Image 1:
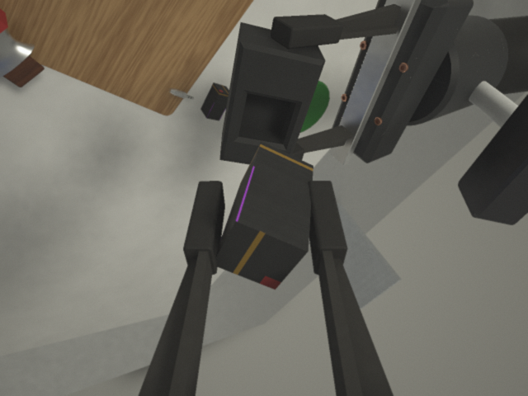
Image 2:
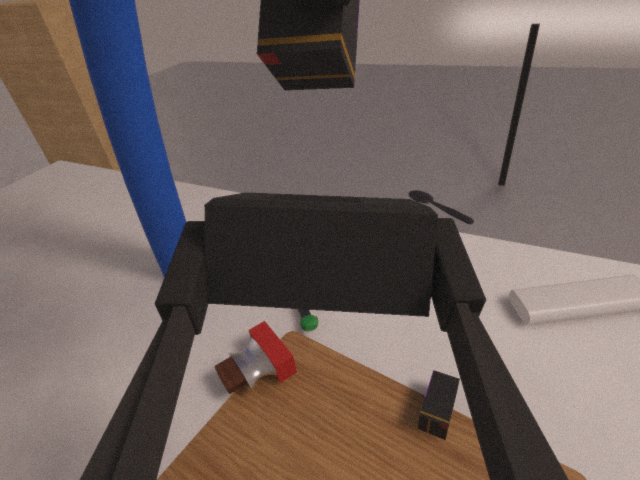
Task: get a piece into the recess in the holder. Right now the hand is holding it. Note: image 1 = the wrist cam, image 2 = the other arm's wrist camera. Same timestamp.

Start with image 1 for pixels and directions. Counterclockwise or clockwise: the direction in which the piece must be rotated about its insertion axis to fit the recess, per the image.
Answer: counterclockwise
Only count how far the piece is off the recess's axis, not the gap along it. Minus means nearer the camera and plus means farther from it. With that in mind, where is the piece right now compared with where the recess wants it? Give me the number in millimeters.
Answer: +3.2 mm
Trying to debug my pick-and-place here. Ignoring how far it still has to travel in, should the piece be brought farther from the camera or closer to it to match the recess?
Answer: Closer
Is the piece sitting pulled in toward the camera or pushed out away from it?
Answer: Pushed out away from the camera, 3.2 mm.
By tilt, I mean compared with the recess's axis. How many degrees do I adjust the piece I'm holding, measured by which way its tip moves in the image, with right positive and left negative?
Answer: -11°
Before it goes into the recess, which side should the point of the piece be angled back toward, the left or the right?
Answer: It should be angled back toward the left.
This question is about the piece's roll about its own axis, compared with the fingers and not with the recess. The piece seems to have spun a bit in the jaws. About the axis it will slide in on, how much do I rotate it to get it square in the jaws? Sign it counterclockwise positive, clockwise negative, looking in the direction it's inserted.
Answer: 24°
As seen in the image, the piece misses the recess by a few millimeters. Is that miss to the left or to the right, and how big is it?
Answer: To the right, 1.4 mm
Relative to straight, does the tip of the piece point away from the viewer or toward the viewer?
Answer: away
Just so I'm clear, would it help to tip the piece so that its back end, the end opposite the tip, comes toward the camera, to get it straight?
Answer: No
